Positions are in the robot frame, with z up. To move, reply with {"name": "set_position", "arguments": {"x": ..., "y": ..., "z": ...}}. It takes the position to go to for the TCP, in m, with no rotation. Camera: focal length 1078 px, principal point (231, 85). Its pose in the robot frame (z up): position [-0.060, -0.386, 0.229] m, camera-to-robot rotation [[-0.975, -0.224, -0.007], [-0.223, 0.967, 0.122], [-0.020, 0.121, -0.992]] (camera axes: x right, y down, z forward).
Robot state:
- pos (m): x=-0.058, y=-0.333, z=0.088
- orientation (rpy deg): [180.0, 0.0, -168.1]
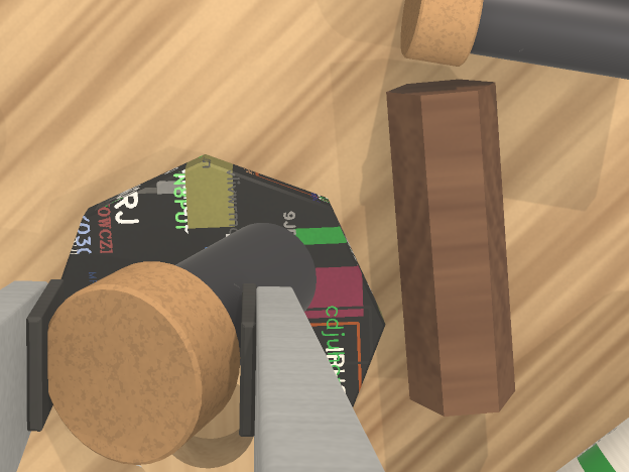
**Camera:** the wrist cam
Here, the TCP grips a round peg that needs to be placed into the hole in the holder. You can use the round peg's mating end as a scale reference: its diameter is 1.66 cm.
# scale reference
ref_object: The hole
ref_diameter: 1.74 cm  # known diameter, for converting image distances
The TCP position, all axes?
x=-0.058, y=-0.333, z=0.088
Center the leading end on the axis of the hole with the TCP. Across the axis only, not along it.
{"name": "set_position", "arguments": {"x": -0.054, "y": -0.301, "z": 0.088}}
